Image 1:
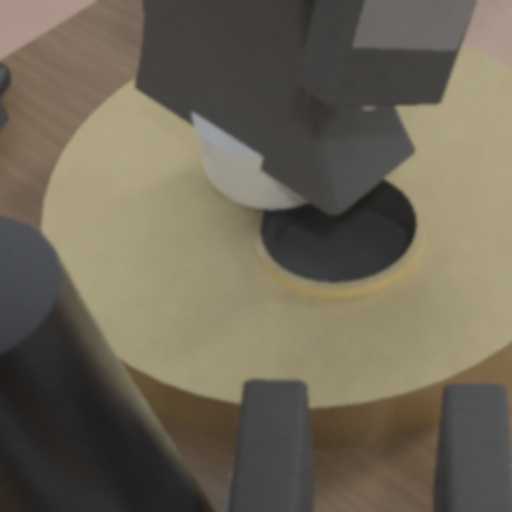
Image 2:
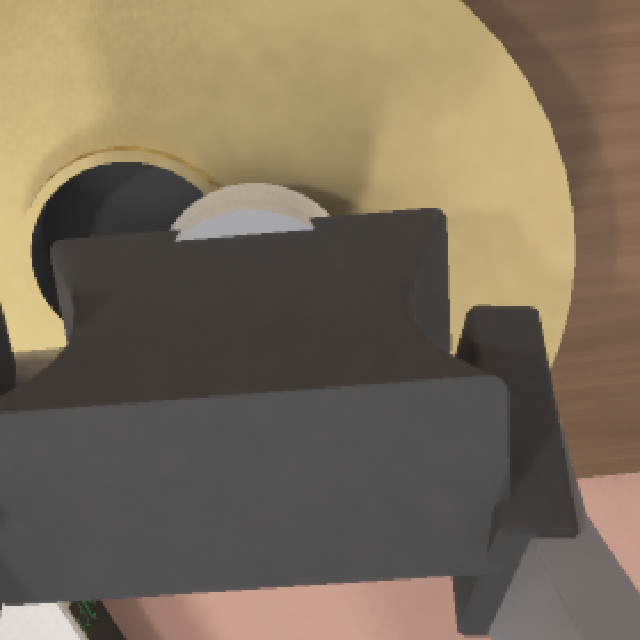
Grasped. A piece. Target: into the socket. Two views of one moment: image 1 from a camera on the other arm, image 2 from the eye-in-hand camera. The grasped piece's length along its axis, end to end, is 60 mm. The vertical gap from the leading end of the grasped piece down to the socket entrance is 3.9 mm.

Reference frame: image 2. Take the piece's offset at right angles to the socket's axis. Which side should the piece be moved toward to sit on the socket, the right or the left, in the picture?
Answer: left
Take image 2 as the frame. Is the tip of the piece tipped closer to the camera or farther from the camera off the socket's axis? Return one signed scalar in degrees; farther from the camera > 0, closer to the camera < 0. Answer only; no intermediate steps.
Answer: 0
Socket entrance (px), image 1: (338, 224)
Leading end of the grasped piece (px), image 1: (277, 158)
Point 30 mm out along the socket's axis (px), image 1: (325, 90)
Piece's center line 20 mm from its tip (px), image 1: (264, 71)
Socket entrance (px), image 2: (132, 259)
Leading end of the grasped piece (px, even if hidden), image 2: (256, 274)
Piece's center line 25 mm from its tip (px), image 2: (249, 347)
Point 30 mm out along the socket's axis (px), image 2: (106, 347)
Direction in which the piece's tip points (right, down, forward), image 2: [0.02, -0.44, 0.90]
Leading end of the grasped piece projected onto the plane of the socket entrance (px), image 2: (256, 264)
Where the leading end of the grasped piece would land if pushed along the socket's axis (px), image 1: (280, 174)
